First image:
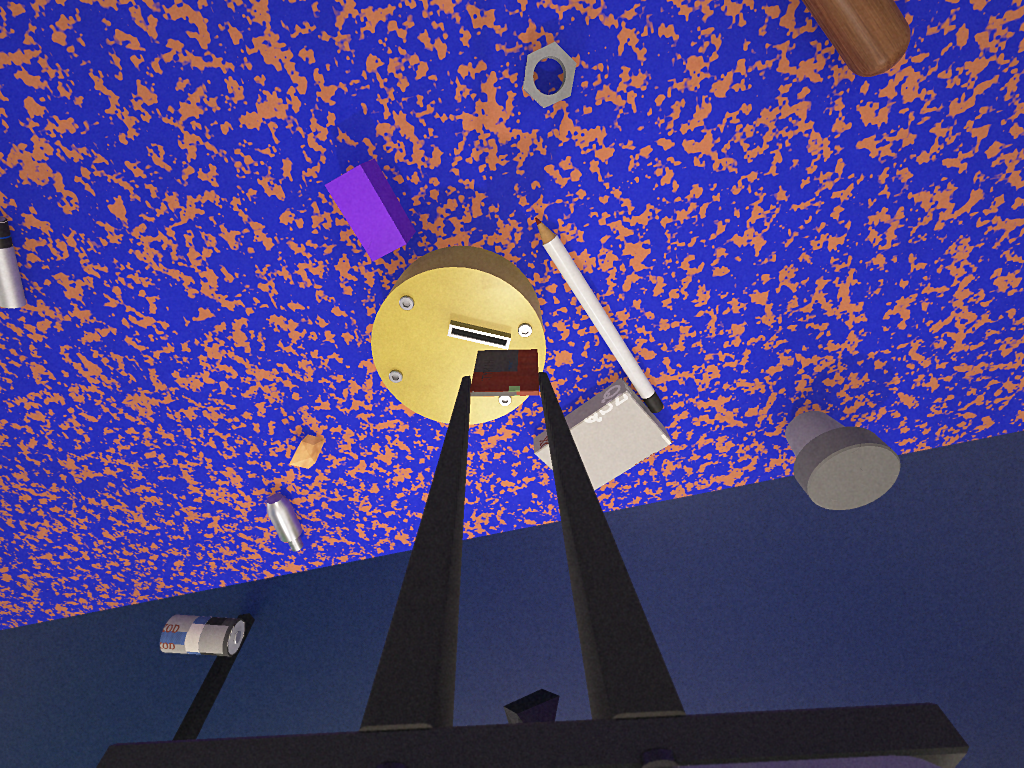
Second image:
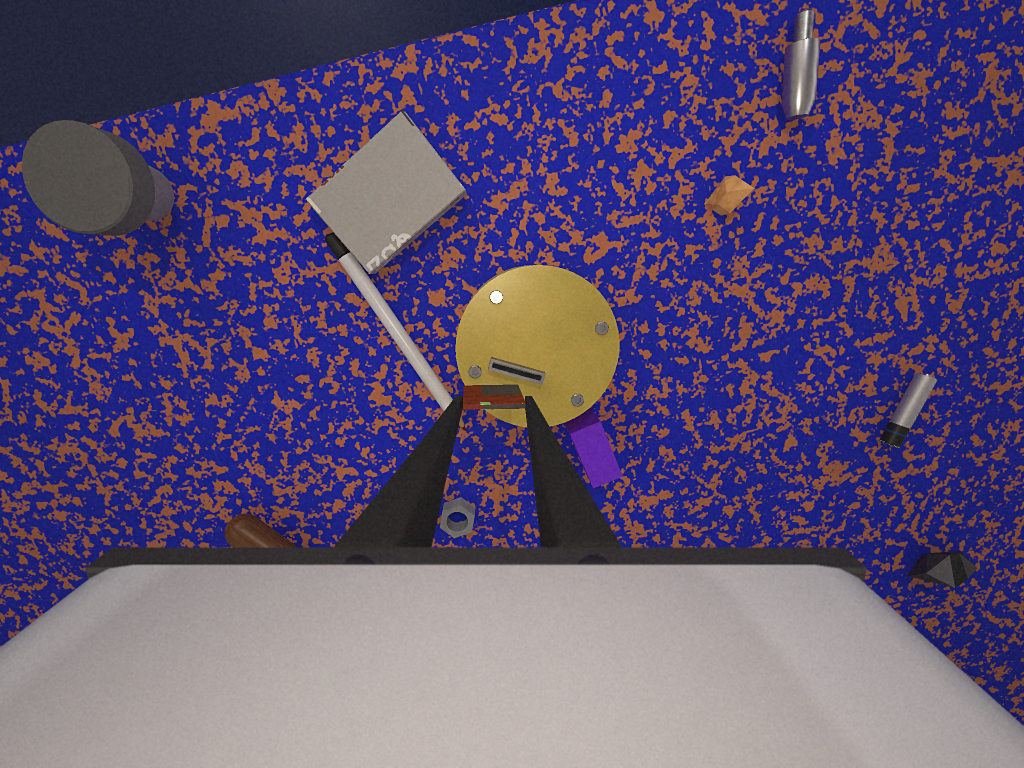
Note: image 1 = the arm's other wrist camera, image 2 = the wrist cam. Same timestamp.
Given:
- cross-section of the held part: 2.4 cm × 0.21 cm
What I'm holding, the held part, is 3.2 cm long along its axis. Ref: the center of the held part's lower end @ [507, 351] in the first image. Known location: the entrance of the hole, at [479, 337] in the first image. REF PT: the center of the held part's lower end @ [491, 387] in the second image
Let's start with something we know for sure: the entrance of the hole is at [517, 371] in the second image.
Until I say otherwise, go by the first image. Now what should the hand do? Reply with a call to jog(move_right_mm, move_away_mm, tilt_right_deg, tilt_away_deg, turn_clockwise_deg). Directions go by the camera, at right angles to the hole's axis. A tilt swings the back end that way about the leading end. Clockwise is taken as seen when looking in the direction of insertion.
jog(-12.4, 3.9, 2, -1, 16)
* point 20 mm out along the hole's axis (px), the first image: [476, 357]
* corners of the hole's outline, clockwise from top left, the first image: [452, 328], [506, 340], [505, 345], [451, 333]
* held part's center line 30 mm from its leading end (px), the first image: [504, 390]
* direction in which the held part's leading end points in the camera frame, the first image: [0.04, -0.51, 0.86]
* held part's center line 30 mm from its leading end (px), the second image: [494, 405]
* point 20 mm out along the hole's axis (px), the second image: [519, 381]
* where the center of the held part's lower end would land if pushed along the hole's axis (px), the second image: [490, 376]
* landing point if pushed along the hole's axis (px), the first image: [507, 331]
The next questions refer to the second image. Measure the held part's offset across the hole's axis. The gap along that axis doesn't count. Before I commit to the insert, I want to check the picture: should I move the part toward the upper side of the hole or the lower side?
Move it toward the upper side in the picture.
